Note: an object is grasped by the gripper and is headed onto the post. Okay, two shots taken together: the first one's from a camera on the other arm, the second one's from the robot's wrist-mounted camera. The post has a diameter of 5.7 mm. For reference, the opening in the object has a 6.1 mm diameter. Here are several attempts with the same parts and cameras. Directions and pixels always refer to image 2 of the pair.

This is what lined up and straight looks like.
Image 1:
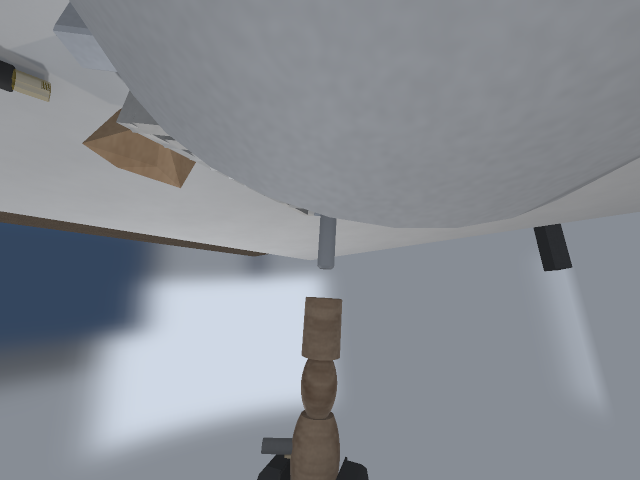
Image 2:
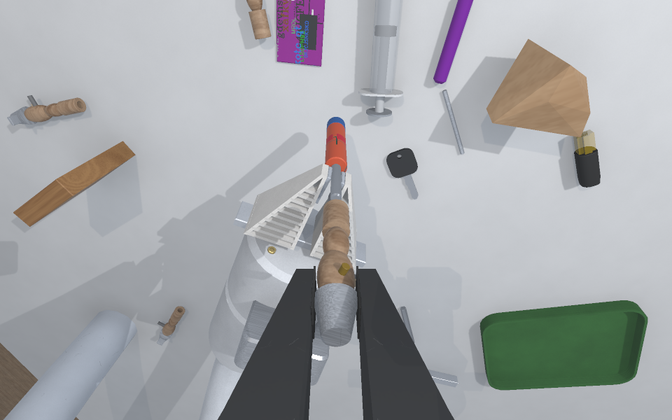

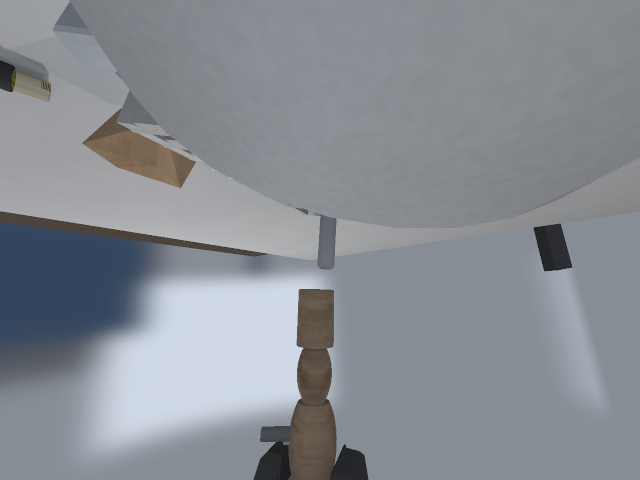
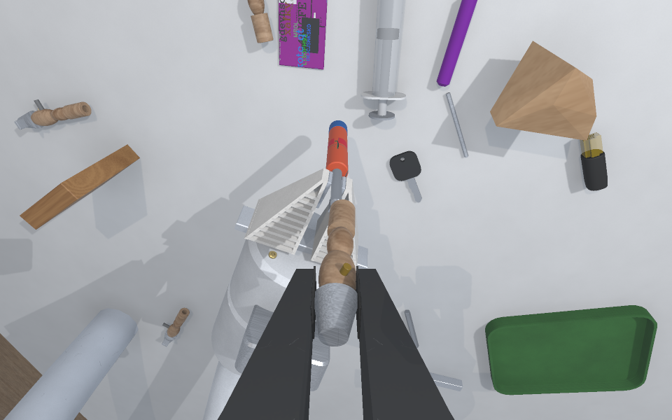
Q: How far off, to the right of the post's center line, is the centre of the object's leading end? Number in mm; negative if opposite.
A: 3.3

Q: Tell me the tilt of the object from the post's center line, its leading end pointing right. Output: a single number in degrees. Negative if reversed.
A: 2

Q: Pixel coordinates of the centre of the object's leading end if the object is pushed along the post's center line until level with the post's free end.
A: [342, 201]

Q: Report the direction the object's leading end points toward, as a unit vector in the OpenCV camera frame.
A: [0.06, -0.56, 0.83]

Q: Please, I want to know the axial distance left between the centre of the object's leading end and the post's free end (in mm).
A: 7.0 mm

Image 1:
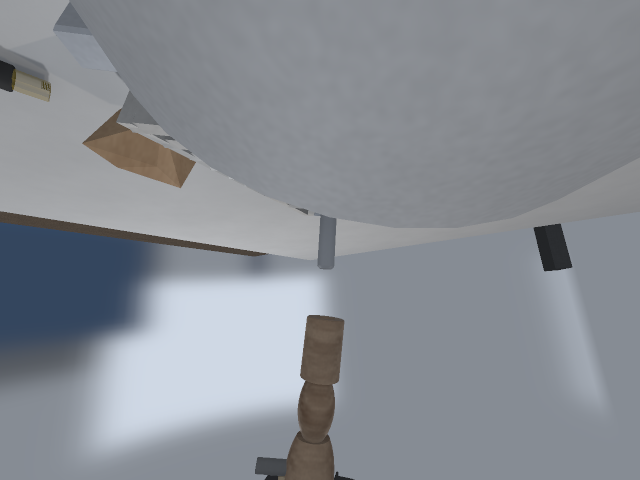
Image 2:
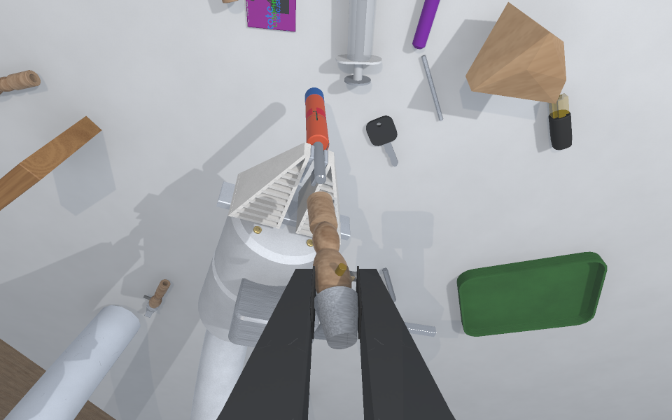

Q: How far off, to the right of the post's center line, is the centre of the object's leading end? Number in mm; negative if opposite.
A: -1.1

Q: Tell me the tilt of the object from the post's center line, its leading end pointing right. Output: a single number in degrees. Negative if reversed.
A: -3

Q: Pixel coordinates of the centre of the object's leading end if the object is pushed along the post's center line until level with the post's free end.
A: [318, 181]

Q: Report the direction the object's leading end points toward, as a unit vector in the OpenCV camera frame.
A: [-0.14, -0.64, 0.76]

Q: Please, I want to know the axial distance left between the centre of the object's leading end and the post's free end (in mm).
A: 15.6 mm
